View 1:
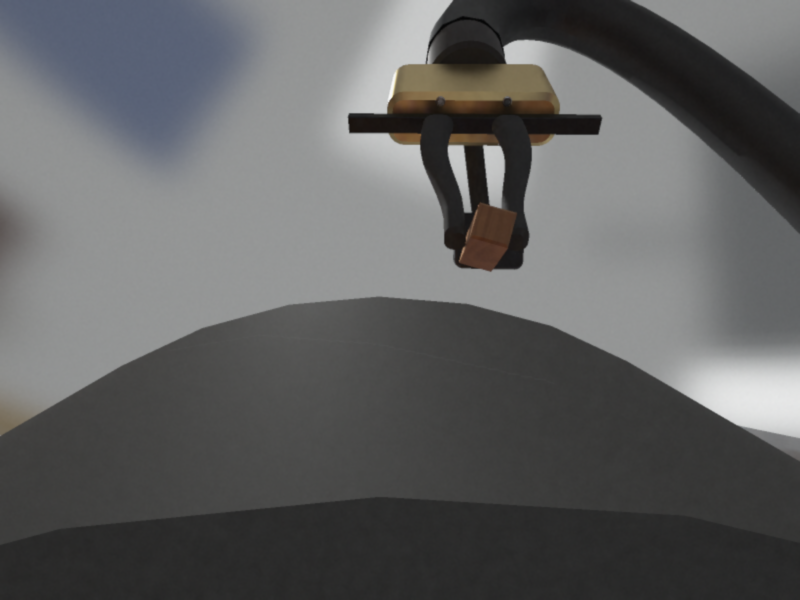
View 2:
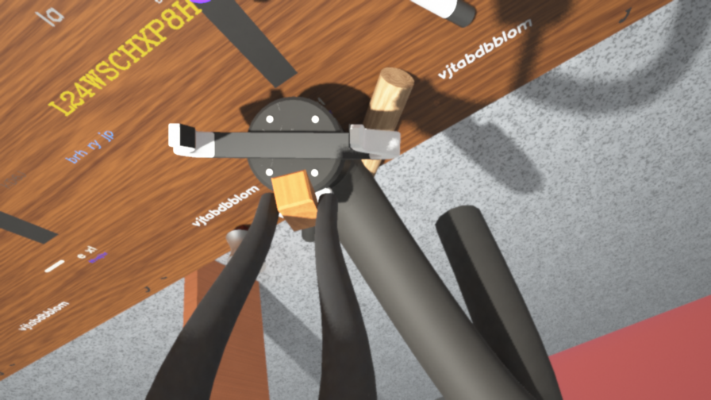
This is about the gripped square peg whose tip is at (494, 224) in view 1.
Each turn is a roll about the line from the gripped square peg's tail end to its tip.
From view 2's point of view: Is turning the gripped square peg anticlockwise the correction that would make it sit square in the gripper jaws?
no
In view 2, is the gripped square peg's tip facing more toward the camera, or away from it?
away
